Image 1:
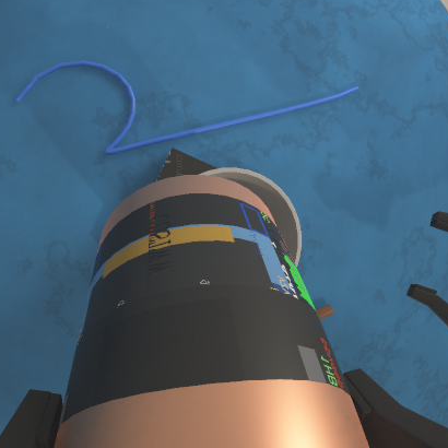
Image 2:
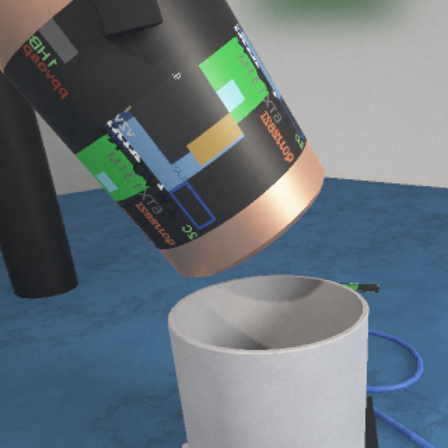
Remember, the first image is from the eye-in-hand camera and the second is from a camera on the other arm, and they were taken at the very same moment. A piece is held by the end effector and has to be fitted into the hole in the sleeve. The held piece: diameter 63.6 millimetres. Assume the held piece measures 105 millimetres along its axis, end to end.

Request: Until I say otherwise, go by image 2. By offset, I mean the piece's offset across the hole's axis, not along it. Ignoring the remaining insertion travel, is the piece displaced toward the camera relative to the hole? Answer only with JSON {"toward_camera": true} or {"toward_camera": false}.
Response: {"toward_camera": false}
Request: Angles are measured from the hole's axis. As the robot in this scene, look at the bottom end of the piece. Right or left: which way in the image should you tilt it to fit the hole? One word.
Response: left
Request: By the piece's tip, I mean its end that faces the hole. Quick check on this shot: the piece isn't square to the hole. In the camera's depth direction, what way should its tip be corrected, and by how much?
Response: Toward the camera, 7.6°
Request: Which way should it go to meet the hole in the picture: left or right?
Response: Right
